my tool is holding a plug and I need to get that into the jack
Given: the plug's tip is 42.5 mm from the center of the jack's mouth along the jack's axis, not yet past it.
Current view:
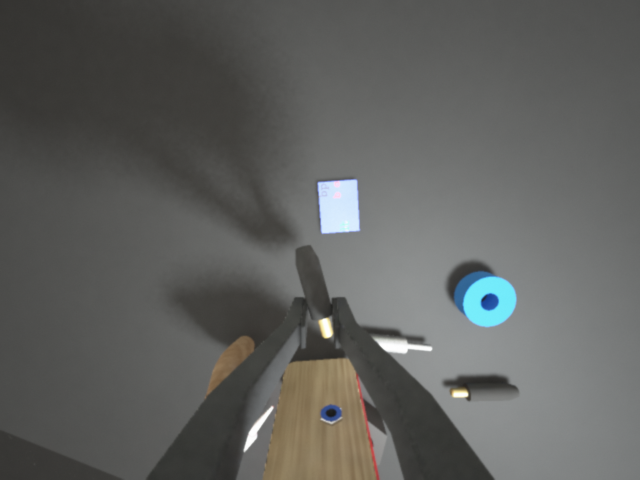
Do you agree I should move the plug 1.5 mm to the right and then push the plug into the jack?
Not yet. That move goes the wrong way. Swing the plug's tail end 10° to the right, pivoting on its tip. Move the plug 1.5 mm to the left. Then push it straight in.
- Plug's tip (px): [327, 335]
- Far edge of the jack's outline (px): [330, 408]
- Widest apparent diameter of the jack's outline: 11 px
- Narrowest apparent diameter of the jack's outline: 9 px
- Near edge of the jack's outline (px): [331, 417]
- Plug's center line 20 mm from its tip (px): [317, 297]
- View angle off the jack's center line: 48°
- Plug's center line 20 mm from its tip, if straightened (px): [324, 296]
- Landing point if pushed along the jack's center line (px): [334, 412]
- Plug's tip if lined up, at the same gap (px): [324, 335]
